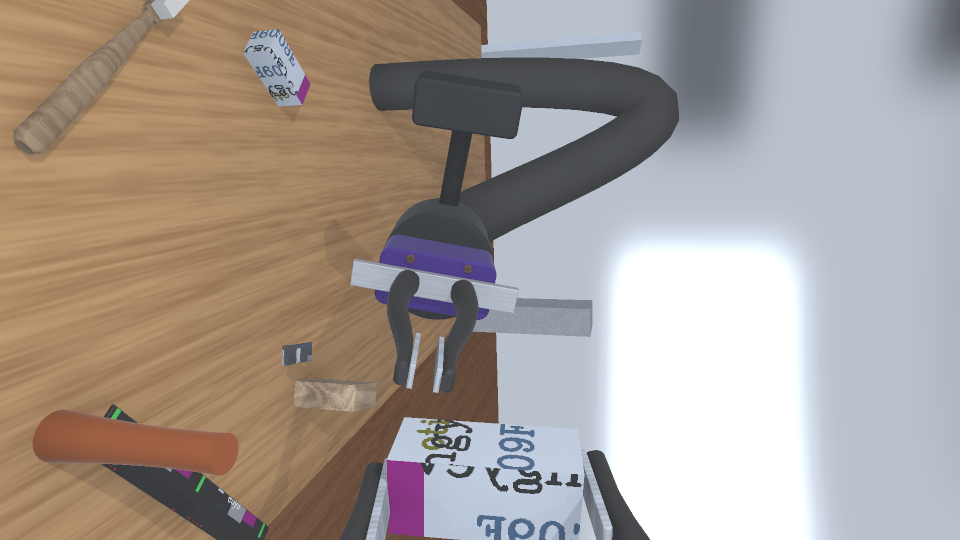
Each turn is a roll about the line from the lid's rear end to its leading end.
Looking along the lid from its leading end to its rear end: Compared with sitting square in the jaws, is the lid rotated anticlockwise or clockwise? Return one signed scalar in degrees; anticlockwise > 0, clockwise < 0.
4
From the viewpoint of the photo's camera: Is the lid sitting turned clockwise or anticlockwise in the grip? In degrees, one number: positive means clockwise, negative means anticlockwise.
4
